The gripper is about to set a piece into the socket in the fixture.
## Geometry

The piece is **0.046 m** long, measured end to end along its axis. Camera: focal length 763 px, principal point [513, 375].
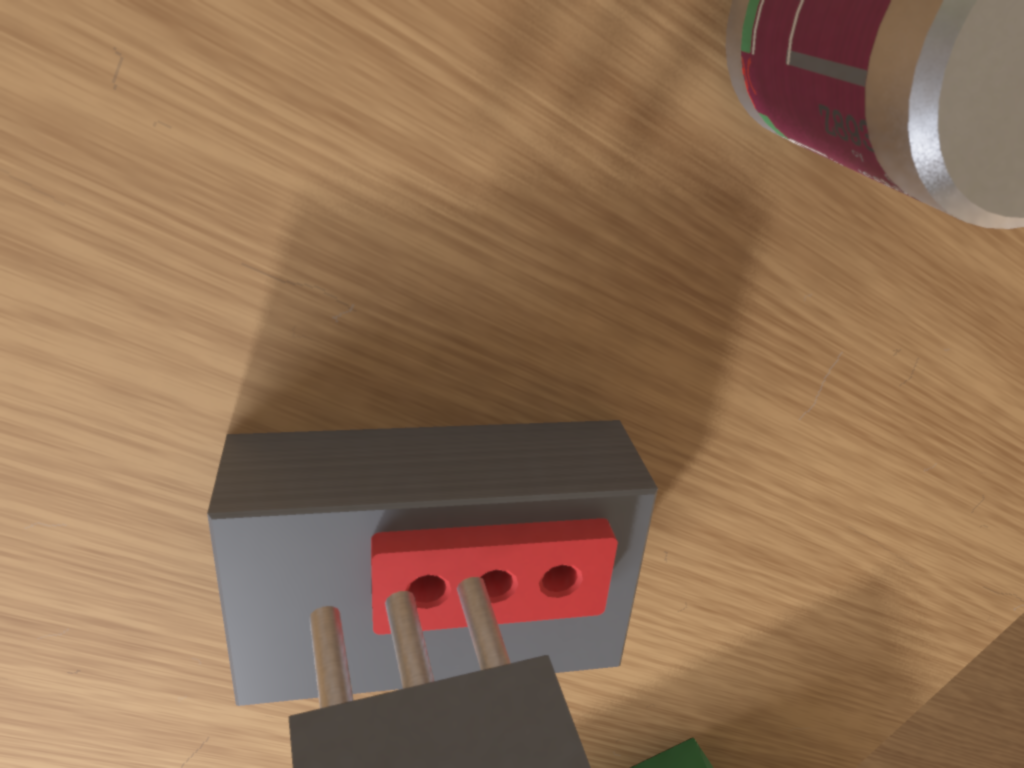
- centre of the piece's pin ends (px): [399, 600]
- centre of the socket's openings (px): [495, 586]
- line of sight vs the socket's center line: 46.0°
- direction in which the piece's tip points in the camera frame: [-0.30, -0.61, 0.73]
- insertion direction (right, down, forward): [-0.18, -0.49, 0.85]
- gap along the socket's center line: 6 mm
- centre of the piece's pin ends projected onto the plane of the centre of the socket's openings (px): [397, 574]
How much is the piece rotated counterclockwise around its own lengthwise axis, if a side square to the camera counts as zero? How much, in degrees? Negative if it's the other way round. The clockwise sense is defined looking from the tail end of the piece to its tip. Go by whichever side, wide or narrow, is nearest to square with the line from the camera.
-7.3
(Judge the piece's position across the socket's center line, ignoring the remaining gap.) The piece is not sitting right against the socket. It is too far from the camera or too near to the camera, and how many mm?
Too near to the camera, by 7 mm.
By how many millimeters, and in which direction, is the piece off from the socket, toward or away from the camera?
7 mm toward the camera
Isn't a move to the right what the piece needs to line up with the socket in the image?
Yes
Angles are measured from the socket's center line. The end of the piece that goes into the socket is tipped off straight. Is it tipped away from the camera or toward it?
toward
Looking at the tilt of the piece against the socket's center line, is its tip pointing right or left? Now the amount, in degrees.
6.2° left
